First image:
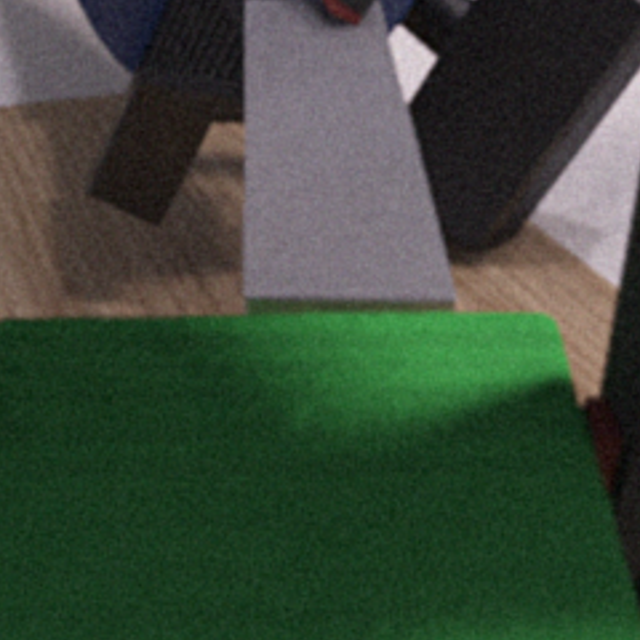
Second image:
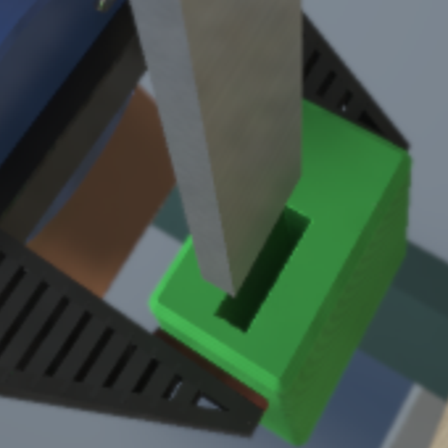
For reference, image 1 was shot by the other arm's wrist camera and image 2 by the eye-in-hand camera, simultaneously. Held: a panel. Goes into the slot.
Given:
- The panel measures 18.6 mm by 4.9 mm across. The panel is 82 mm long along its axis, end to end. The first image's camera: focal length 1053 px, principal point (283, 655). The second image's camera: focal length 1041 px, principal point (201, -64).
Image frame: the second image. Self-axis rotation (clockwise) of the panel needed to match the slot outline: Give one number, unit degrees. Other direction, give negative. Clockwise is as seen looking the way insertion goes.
2
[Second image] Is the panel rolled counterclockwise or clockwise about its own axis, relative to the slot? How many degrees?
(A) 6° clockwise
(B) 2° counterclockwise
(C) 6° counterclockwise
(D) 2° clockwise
B
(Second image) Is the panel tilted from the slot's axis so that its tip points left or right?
left
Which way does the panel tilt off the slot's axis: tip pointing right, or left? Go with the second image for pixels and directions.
left
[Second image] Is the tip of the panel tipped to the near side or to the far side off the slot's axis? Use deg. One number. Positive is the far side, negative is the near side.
1
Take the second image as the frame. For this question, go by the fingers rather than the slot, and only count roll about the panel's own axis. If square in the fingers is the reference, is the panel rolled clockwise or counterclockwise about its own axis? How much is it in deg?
clockwise, 30°
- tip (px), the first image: (349, 323)
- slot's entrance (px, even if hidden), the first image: (356, 443)
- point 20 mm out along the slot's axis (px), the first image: (347, 301)
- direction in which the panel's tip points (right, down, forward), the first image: [0.02, 0.74, -0.67]
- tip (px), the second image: (253, 226)
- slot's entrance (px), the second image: (264, 265)
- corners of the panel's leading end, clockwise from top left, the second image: (270, 159), (301, 175), (234, 297), (202, 278)
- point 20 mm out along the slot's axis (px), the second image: (251, 216)
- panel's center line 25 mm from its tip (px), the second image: (244, 148)
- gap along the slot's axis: 16.4 mm
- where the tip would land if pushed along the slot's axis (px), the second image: (264, 265)
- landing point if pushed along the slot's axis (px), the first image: (356, 442)
